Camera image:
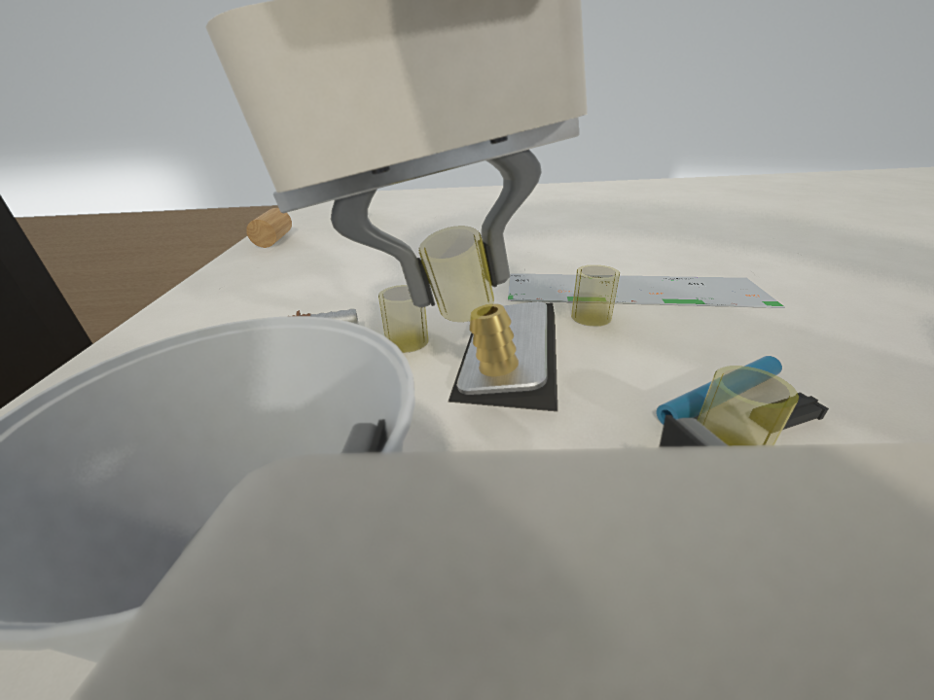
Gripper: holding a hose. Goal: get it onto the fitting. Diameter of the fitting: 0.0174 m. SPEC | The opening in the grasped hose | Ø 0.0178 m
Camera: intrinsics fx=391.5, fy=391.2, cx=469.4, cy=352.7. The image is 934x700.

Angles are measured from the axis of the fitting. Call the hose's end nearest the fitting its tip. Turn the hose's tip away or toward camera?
toward
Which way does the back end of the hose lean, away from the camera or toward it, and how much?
Toward the camera, 17 degrees.
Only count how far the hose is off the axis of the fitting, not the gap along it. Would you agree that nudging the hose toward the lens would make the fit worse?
Yes
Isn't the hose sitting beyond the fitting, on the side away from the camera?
No
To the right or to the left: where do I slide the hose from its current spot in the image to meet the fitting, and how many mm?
To the right, 7.3 mm
